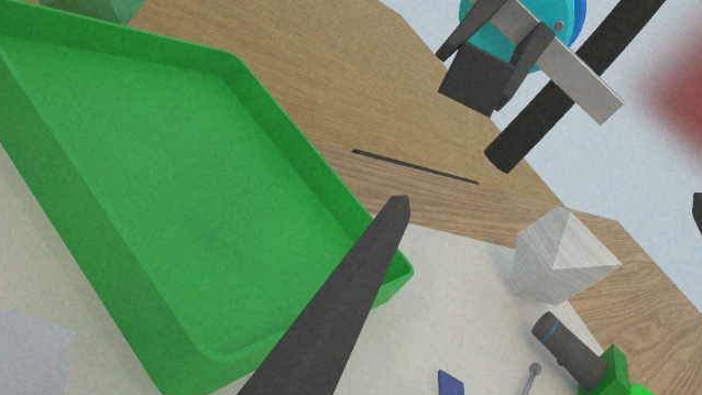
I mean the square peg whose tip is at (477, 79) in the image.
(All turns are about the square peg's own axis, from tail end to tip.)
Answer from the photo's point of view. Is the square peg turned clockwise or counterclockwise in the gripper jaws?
Counterclockwise
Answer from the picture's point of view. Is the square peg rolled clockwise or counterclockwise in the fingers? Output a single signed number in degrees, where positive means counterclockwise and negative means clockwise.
16
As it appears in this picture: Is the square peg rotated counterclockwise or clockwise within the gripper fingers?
Counterclockwise
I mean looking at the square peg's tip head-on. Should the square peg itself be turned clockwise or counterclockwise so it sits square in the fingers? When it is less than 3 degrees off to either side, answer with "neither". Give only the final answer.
Clockwise
